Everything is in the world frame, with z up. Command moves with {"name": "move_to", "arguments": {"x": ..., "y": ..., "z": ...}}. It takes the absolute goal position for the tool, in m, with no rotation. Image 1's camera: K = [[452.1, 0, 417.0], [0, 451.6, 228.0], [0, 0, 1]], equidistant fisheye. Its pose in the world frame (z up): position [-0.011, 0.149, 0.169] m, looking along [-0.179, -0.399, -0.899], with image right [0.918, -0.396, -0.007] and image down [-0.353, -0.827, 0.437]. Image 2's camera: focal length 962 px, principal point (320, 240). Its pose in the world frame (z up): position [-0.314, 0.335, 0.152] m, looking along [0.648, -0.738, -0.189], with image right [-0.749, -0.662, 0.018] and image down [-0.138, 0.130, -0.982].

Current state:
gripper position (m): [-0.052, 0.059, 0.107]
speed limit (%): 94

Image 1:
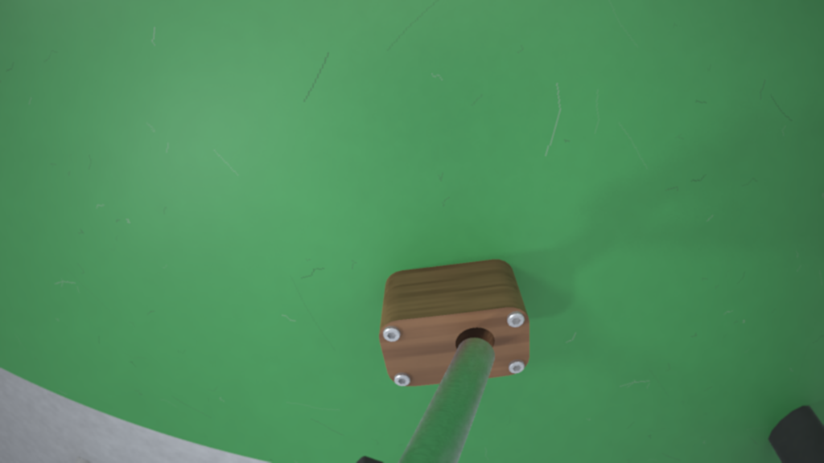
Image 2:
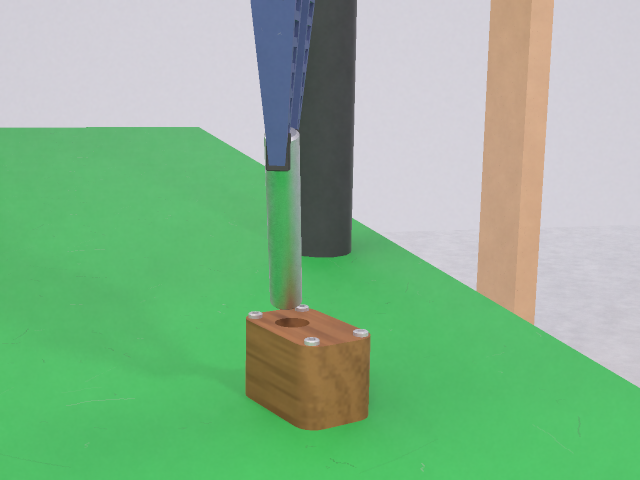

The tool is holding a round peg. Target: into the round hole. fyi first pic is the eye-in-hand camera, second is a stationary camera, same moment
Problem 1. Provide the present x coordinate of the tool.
-0.052
